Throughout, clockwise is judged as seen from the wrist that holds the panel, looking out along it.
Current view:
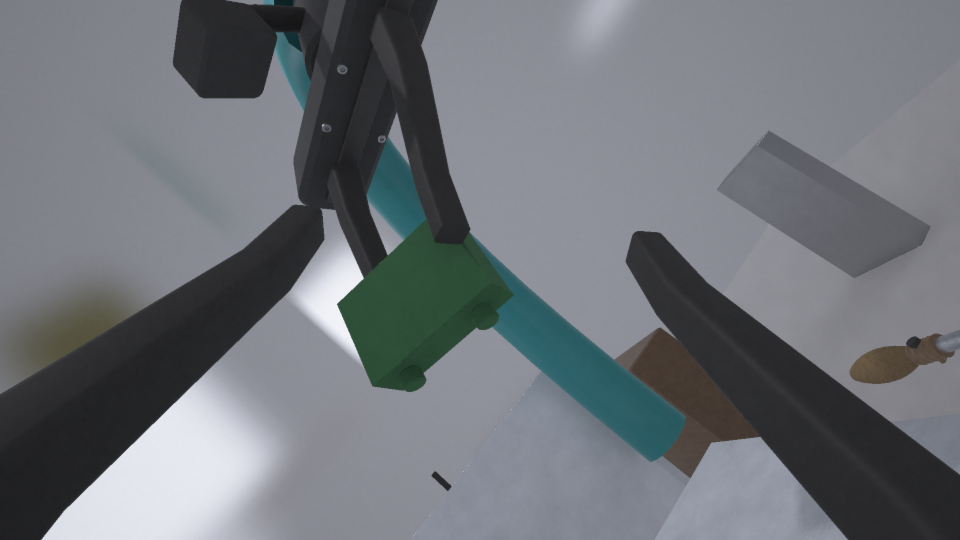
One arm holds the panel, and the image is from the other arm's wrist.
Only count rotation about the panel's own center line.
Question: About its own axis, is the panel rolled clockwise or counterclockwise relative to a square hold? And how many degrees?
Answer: 30.3 degrees counterclockwise
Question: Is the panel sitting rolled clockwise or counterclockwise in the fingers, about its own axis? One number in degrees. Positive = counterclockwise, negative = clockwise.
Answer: 30.3
